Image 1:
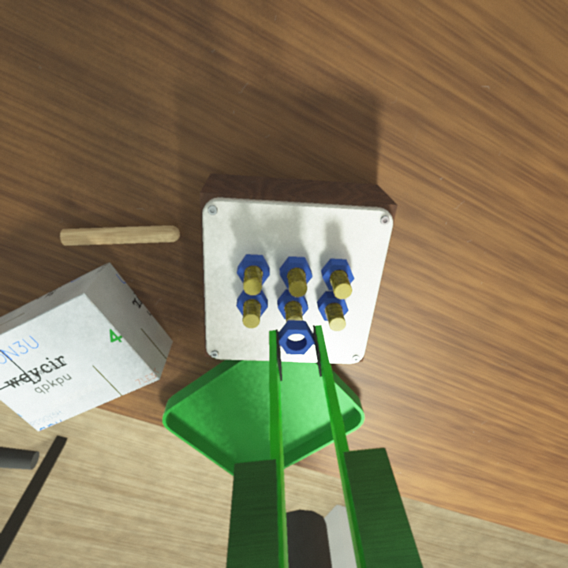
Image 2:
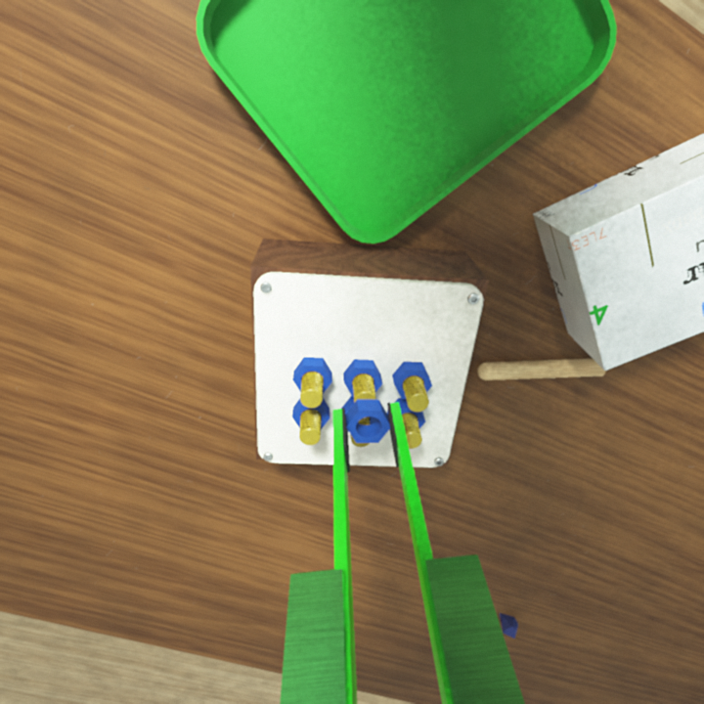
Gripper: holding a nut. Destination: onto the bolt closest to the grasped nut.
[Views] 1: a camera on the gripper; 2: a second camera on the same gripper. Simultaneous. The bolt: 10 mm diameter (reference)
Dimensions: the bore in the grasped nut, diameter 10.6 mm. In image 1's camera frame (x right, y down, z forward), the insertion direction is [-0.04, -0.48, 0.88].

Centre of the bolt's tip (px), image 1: (294, 323)
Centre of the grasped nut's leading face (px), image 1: (295, 332)
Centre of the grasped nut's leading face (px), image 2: (366, 415)
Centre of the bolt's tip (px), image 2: (365, 401)
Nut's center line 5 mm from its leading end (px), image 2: (368, 422)
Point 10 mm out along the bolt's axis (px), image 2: (366, 415)
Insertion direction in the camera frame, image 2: [-0.04, -0.48, 0.88]
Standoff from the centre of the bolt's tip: 9.2 mm
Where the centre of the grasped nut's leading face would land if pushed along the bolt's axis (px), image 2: (365, 402)
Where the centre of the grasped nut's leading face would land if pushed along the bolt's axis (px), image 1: (294, 322)
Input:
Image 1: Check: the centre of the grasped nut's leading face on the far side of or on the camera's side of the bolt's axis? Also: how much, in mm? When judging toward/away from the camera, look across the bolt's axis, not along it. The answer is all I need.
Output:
Camera's side, 0.7 mm
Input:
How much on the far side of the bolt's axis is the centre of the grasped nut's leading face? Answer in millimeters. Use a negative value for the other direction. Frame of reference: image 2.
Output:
0.7
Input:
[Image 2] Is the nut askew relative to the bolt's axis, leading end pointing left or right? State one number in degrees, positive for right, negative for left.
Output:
-1.8
